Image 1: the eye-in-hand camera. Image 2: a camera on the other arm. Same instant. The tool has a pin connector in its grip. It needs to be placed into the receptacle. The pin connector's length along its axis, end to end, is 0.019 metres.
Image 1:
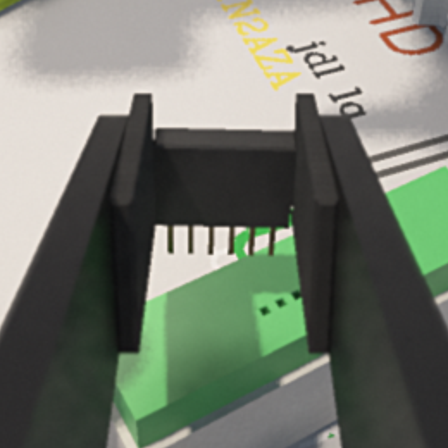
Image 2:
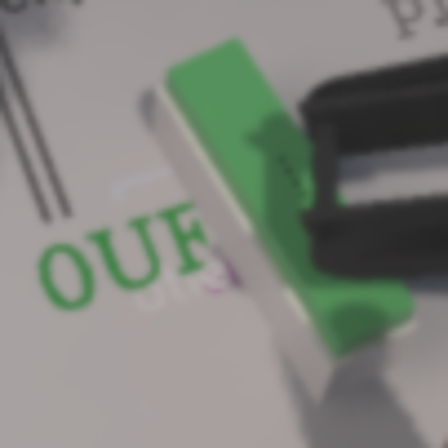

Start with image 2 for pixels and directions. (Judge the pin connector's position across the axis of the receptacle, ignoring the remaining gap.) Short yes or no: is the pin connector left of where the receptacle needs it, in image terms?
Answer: No
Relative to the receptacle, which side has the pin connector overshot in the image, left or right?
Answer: Right
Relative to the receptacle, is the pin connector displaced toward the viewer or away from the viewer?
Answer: Toward the viewer
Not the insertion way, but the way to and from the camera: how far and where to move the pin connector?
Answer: 10.7 mm farther from the camera
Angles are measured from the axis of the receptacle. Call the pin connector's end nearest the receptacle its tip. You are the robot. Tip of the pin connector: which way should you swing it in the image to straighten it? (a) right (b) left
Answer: b
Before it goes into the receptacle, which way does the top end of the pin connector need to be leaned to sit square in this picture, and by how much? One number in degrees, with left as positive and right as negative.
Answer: -5°
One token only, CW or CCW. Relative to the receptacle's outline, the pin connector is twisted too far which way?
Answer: CW
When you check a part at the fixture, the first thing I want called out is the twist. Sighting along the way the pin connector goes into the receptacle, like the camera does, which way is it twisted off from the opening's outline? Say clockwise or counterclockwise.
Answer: clockwise
